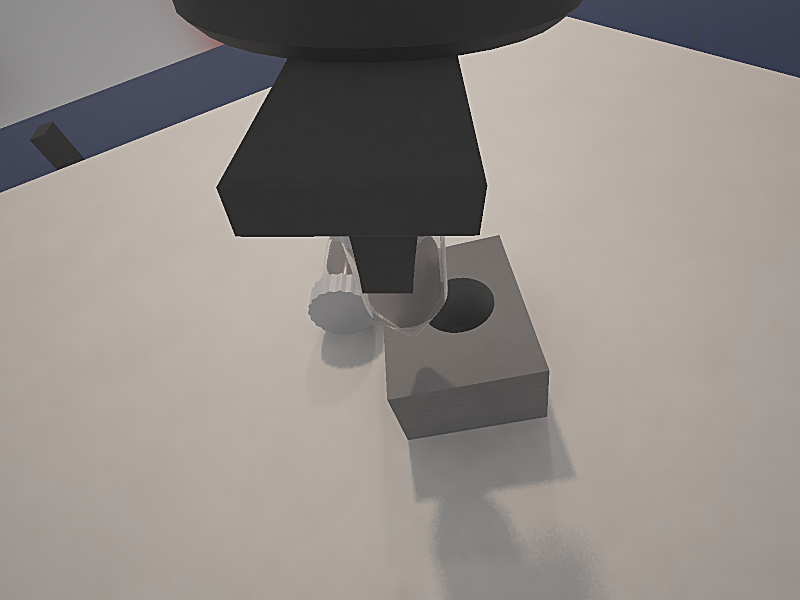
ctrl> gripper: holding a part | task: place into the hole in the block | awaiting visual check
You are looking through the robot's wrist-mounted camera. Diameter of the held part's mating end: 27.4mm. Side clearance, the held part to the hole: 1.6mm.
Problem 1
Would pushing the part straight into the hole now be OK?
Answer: Not yet. Swing the part's top 4° to the left and 10° away from the viewer, pivoting on its leading end. Shift the part 19.4 mm to the right and 19.5 mm away from the viewer. Then guide it straight in.

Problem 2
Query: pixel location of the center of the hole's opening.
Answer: (457, 303)

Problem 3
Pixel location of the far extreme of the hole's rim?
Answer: (449, 279)

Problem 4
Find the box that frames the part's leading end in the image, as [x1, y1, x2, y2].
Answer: [403, 320, 421, 336]

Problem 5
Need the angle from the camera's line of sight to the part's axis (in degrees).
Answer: 30°

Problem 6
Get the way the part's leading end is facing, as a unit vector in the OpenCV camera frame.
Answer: [0.13, 0.55, 0.83]

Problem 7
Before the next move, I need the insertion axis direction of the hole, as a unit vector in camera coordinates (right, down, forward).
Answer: [0.23, 0.66, 0.72]

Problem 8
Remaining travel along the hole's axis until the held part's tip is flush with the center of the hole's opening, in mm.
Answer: 14.9 mm

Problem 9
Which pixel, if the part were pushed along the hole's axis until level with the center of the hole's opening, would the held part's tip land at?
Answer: (420, 351)

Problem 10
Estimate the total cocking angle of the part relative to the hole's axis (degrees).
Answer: 11°
